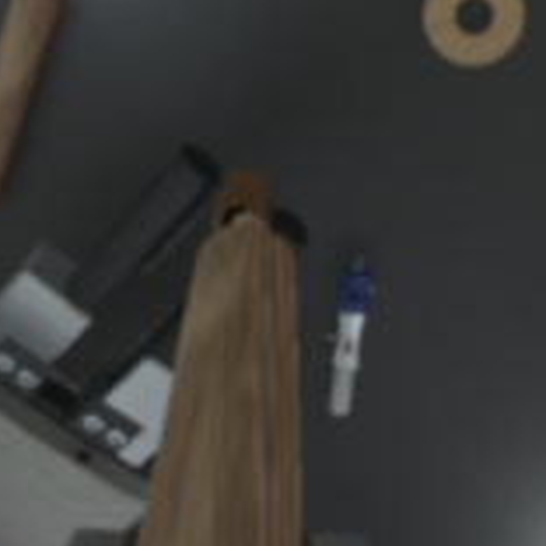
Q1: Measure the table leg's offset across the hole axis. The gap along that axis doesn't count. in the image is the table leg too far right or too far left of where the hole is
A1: too far right
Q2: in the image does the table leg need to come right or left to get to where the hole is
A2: left
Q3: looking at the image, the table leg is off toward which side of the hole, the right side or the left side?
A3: the right side
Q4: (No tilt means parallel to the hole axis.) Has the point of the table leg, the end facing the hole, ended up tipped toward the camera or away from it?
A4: Toward the camera
